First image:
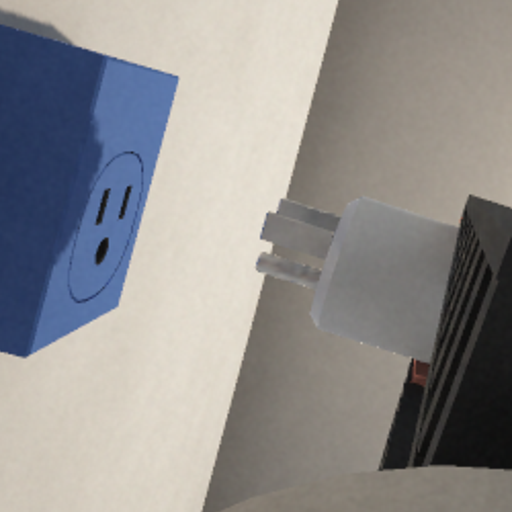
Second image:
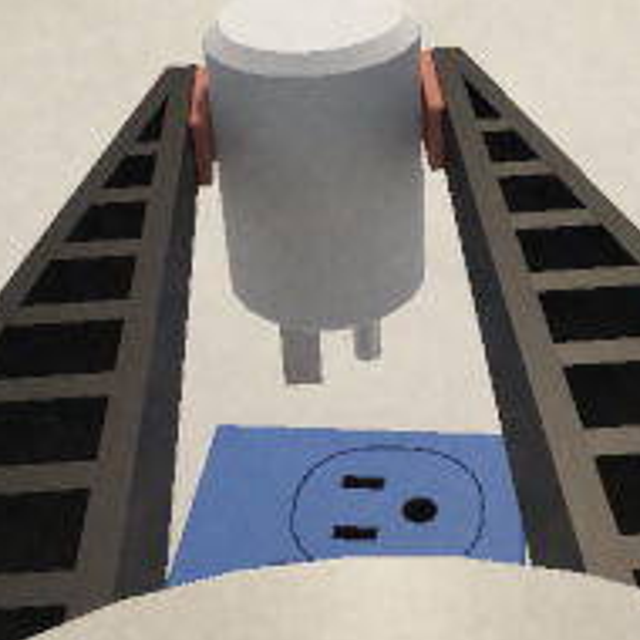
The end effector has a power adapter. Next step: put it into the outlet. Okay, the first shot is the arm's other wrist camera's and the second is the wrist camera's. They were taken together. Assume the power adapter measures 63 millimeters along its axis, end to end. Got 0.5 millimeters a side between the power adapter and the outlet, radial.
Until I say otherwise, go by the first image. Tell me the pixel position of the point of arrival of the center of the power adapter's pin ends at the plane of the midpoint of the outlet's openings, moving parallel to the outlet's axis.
(117, 196)
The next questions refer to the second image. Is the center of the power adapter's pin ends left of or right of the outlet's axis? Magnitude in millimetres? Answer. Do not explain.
7 mm left
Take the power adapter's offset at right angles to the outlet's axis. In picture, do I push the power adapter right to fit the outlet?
Yes
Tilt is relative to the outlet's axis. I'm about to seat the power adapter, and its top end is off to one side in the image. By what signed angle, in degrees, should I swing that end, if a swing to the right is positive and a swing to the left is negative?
-1.8°
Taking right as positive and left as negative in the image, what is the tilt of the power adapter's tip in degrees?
-1.8°
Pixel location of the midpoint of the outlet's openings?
(387, 508)
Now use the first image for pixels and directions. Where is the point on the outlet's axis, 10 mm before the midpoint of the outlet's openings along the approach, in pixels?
(152, 238)
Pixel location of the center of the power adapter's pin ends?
(264, 237)
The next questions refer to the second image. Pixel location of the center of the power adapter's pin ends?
(333, 356)
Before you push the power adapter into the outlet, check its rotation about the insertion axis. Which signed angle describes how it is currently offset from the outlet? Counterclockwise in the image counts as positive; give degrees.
+10.3°
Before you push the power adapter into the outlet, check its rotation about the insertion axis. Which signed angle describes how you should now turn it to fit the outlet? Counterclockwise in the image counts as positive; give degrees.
-10.3°
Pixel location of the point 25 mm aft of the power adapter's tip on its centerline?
(324, 233)
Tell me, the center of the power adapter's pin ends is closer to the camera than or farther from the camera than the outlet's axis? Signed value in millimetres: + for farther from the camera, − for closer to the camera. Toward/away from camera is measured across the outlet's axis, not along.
2
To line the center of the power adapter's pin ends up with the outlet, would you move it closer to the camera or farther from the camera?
Closer
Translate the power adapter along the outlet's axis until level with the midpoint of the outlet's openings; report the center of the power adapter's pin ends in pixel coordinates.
(349, 504)
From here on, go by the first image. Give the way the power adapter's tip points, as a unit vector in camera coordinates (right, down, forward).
[-0.95, -0.31, -0.07]
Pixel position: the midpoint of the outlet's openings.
(108, 226)
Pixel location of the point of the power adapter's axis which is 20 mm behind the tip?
(348, 264)
